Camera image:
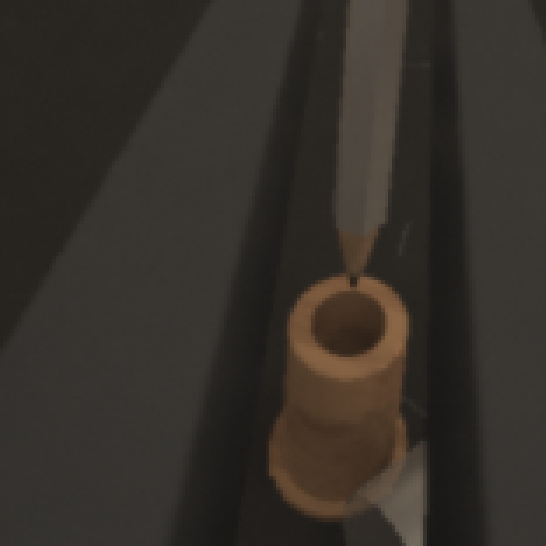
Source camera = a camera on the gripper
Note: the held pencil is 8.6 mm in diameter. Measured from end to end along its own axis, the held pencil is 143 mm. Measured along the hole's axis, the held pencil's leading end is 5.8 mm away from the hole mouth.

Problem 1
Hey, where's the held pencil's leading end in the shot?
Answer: [353, 286]
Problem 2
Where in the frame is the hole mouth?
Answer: [349, 322]
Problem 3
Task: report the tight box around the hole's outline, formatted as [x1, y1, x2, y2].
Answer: [311, 290, 387, 356]
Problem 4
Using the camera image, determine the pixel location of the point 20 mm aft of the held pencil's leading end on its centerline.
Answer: [362, 187]
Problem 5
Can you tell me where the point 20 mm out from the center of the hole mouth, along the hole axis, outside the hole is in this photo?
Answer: [357, 224]
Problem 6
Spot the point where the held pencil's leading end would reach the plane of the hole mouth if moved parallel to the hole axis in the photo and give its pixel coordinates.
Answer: [350, 313]
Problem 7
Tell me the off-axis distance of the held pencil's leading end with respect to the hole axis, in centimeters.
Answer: 0.2
